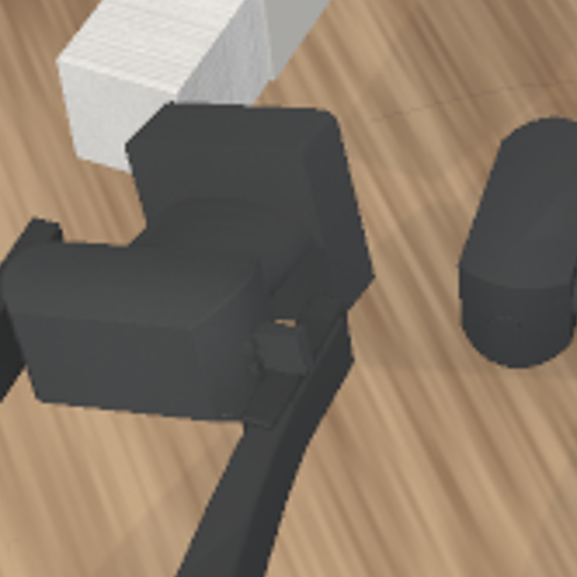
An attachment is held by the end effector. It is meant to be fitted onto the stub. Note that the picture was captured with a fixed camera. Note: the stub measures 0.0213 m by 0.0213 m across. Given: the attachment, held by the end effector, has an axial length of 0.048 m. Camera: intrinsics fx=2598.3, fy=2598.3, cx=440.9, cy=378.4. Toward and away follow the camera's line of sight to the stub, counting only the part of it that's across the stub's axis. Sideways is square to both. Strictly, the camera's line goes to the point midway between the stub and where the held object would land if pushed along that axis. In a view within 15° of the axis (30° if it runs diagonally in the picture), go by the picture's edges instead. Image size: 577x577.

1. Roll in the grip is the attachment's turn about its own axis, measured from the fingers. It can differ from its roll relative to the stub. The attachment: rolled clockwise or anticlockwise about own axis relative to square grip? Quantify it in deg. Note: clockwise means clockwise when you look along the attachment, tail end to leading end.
12 degrees anticlockwise

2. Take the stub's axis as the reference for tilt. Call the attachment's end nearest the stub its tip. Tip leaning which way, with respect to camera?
Away from the camera.

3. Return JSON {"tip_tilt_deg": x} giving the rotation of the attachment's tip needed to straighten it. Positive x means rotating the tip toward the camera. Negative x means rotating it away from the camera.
{"tip_tilt_deg": 10}

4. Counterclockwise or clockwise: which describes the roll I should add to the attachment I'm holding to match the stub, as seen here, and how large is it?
Clockwise, 14°.

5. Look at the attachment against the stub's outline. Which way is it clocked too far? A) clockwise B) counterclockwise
B

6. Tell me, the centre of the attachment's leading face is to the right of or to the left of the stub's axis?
Right

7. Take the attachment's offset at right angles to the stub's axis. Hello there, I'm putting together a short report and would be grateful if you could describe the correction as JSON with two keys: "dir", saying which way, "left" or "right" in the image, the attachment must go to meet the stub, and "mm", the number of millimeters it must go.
{"dir": "left", "mm": 24.2}

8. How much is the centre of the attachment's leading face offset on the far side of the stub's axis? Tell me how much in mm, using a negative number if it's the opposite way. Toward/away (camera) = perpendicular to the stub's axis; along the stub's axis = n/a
-15.3

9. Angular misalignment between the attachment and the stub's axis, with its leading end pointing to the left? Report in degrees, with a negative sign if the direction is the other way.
-6

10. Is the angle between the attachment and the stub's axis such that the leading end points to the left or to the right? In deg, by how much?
6 degrees right
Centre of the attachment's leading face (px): (269, 192)
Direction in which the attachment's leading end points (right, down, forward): [0.41, -0.56, 0.72]
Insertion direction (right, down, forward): [0.41, -0.71, 0.58]
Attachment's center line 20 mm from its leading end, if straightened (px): (209, 281)
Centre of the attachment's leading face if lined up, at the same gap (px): (107, 150)
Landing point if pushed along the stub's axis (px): (286, 167)
